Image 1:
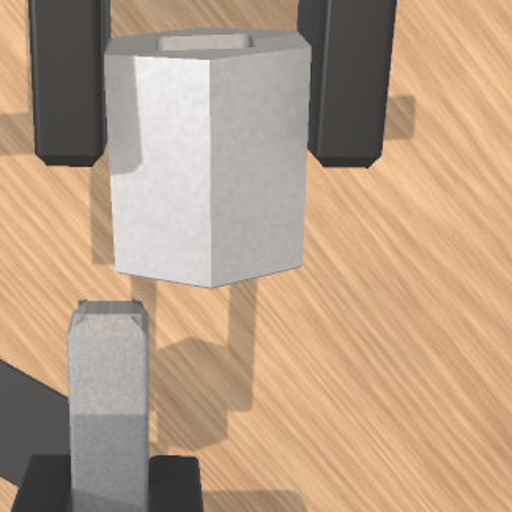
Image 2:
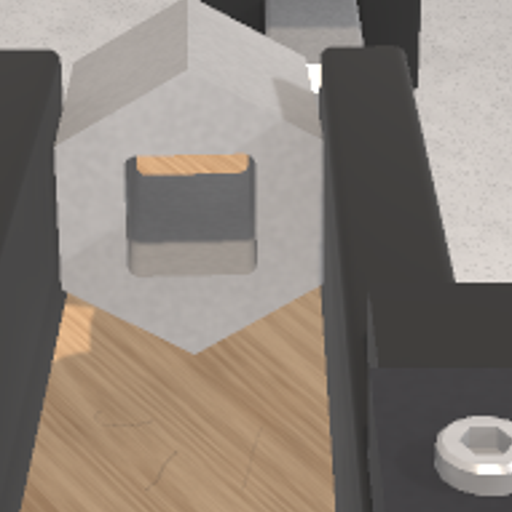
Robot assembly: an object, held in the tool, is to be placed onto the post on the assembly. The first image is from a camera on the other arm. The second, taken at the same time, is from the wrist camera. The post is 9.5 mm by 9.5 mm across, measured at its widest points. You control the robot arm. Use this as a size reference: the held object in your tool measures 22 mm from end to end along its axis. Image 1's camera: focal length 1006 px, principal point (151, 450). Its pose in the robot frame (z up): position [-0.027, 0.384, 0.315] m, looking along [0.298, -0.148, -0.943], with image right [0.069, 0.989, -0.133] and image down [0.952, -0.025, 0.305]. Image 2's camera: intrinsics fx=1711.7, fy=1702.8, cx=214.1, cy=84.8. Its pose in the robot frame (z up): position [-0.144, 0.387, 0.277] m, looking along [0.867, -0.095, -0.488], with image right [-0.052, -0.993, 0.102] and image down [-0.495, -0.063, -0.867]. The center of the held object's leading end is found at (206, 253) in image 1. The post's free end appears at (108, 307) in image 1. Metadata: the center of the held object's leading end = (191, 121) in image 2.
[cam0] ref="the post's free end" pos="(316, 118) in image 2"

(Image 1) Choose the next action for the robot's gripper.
Swing the object's tail end 2° to the right and 4° away from the viewer, pivoting on its leading end. Shift the object 11.3 mm to the left and 3.0 mm away from the viewer. Then push it straight on.
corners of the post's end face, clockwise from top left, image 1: (78, 297), (141, 298), (140, 317), (73, 317)
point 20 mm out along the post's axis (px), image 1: (106, 132)
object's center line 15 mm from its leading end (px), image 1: (205, 116)
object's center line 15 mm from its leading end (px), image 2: (191, 181)
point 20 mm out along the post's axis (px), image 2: (324, 213)
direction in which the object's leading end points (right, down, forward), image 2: [-0.01, -0.30, 0.95]
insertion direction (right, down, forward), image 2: [0.02, -0.37, 0.93]
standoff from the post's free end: 7.3 mm
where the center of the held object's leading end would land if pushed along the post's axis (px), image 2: (194, 90)
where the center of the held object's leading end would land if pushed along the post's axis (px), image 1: (205, 315)
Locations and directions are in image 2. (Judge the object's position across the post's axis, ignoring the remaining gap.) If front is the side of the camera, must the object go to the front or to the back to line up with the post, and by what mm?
To the back, 2.7 mm.
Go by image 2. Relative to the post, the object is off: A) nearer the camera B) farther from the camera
A
